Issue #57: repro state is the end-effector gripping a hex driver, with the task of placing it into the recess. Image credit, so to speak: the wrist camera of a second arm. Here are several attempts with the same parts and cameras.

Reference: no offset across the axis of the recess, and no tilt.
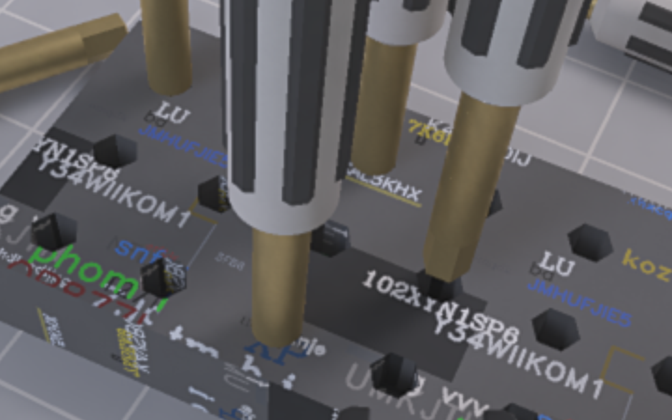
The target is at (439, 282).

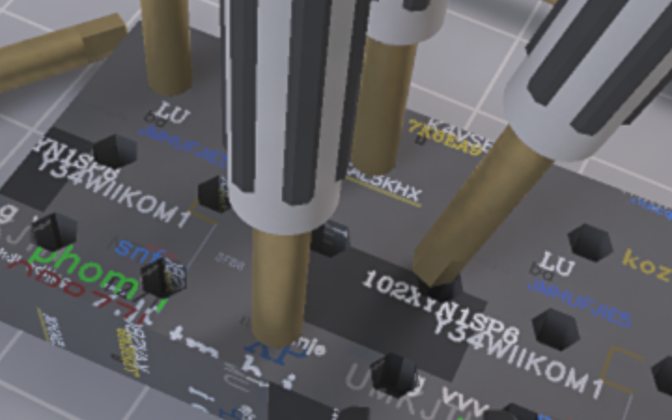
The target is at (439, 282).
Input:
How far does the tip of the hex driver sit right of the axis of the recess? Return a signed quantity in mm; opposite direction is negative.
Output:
-2.0

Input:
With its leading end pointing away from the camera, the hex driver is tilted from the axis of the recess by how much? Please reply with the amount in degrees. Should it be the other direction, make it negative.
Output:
3

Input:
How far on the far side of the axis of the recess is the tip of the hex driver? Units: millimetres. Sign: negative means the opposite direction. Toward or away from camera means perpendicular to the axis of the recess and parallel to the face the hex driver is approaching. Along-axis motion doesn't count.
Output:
1.7

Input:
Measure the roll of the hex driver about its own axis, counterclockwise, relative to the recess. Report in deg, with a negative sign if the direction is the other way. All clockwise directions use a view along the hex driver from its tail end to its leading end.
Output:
-14
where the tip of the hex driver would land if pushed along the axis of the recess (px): (430, 271)

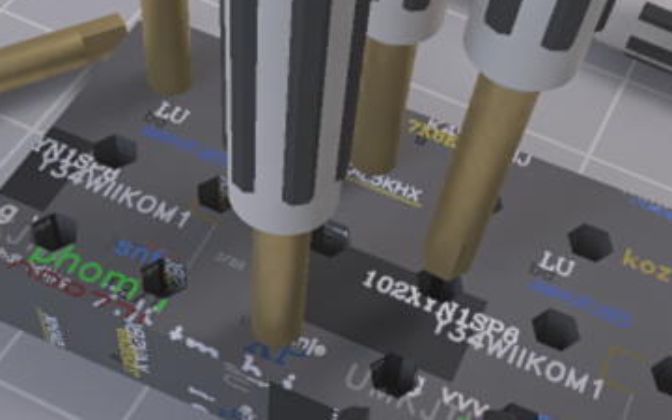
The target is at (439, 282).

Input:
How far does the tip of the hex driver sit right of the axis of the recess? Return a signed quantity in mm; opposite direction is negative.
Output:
-0.2

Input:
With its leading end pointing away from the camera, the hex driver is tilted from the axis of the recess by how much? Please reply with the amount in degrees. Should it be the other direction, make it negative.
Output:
-2

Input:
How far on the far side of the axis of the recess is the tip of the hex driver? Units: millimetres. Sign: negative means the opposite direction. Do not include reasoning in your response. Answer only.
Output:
-3.2

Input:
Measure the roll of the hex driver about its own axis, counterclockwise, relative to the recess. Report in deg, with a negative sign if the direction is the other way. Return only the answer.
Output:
-2
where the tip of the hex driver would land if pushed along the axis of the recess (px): (434, 297)

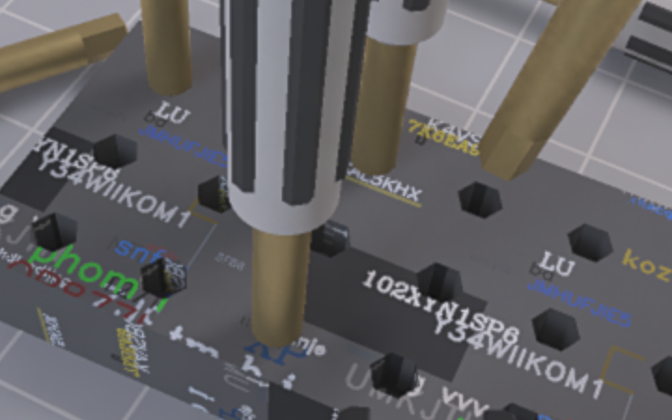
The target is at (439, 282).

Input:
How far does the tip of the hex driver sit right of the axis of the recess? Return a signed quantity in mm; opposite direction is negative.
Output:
3.8

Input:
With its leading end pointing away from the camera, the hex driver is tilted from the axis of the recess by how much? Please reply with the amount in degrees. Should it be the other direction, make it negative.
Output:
2

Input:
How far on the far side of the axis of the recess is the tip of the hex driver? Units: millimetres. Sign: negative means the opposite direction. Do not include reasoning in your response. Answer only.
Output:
2.8

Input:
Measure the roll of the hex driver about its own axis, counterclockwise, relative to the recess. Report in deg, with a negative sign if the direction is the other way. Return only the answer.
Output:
3
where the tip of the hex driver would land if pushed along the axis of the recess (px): (464, 276)

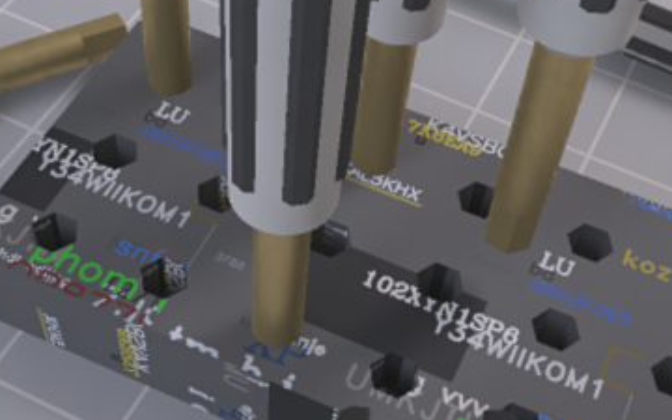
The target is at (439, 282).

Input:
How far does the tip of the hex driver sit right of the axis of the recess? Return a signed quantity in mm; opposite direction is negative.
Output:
8.3

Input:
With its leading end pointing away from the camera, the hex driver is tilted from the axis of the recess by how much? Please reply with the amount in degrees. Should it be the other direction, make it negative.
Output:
-2

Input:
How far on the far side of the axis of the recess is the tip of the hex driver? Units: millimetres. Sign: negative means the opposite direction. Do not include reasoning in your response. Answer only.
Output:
4.8

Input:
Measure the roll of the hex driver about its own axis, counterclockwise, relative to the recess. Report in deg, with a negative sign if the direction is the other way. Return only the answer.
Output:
-16
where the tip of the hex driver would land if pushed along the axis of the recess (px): (493, 275)
